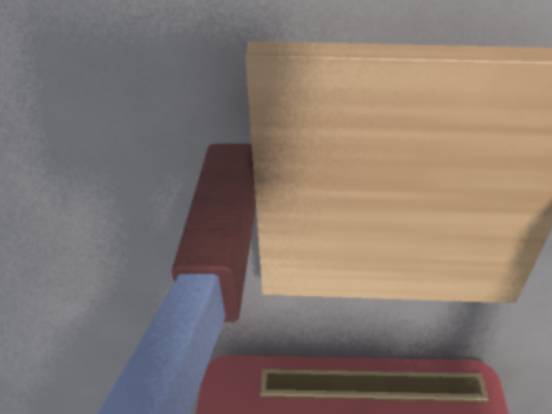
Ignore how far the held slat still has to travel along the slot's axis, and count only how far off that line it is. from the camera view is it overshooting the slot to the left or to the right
to the right

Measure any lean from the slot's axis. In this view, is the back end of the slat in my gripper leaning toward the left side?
No

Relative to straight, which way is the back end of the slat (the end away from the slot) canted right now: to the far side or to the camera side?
Camera side

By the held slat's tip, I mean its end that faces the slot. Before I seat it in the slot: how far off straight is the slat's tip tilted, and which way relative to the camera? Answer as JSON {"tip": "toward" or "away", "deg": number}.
{"tip": "away", "deg": 5}

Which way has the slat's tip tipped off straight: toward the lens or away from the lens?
Away from the lens, by 5°.
